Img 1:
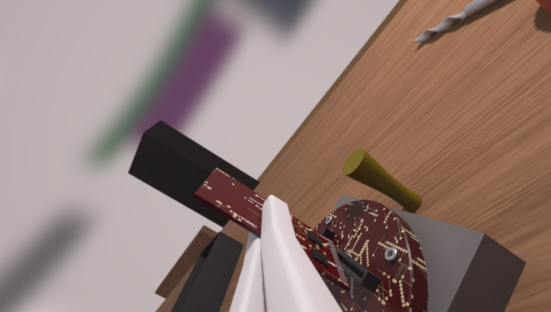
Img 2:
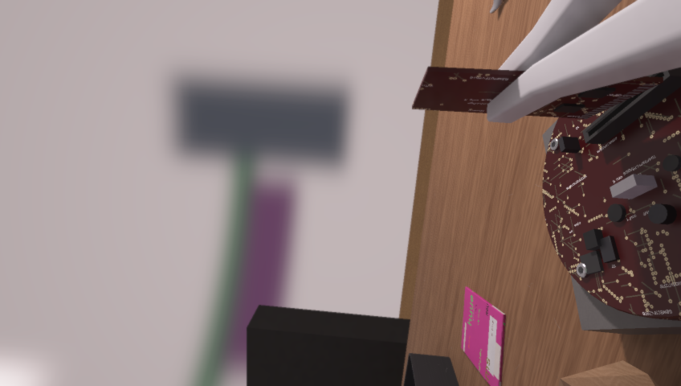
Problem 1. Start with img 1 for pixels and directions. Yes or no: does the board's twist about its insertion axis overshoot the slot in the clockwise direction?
Yes
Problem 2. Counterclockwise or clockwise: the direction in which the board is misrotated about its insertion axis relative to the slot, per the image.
clockwise
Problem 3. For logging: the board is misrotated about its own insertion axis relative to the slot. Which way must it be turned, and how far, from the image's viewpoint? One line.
counterclockwise 19 degrees
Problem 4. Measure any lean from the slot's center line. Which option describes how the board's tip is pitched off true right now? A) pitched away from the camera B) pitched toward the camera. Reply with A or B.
B
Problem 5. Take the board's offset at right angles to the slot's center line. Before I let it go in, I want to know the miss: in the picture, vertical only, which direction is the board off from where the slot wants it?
Down
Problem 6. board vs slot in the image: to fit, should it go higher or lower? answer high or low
high
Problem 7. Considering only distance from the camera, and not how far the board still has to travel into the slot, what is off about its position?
It is too close to the camera
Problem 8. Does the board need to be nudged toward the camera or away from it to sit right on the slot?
Away from it
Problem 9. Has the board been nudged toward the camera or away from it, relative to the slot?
Toward it
